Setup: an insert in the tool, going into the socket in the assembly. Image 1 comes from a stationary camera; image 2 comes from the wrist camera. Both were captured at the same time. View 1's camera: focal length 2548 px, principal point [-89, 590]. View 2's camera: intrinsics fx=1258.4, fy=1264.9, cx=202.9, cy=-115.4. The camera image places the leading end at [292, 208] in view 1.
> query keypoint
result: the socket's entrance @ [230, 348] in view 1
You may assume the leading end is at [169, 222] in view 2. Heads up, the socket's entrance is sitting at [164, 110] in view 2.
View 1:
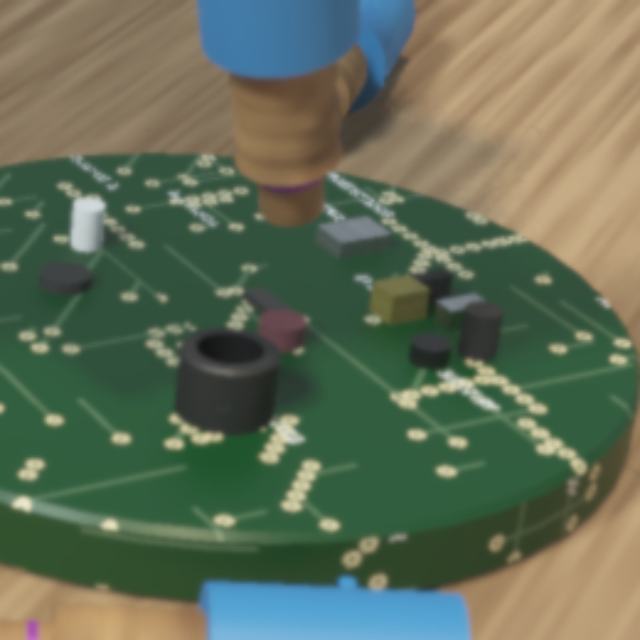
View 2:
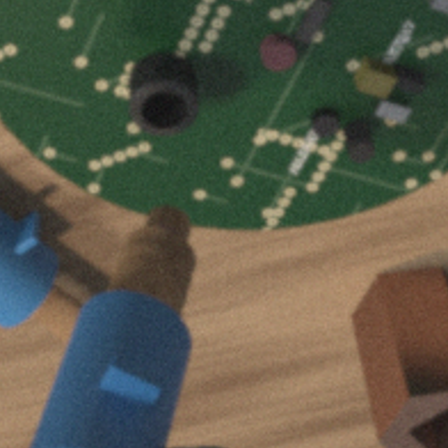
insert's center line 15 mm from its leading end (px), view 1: [283, 82]
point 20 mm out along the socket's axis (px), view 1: [248, 173]
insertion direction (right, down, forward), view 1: [-0.03, 0.84, 0.54]
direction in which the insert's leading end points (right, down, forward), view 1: [0.16, 0.71, 0.68]
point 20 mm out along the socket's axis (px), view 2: [170, 202]
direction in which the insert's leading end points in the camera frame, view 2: [0.20, -0.47, 0.86]
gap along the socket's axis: 18.0 mm
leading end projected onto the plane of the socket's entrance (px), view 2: [164, 139]
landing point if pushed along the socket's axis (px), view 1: [273, 366]
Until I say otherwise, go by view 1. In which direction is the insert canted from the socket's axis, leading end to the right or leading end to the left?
right
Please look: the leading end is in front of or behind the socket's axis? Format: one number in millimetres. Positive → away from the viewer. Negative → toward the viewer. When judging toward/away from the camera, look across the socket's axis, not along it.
-3.2
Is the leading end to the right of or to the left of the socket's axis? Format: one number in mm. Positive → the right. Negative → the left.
4.7
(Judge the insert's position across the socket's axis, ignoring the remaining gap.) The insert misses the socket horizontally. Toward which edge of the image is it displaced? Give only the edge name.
right
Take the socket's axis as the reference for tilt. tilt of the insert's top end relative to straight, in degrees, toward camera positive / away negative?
+13°
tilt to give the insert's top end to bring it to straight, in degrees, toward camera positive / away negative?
-13°
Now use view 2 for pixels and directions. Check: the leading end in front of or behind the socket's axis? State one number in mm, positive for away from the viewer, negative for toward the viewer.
5.7
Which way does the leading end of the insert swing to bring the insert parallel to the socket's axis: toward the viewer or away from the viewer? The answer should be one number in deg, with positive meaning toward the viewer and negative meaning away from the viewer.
1
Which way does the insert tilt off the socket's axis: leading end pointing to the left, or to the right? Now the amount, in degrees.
15° right
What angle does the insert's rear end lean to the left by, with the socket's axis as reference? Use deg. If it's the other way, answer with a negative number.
15
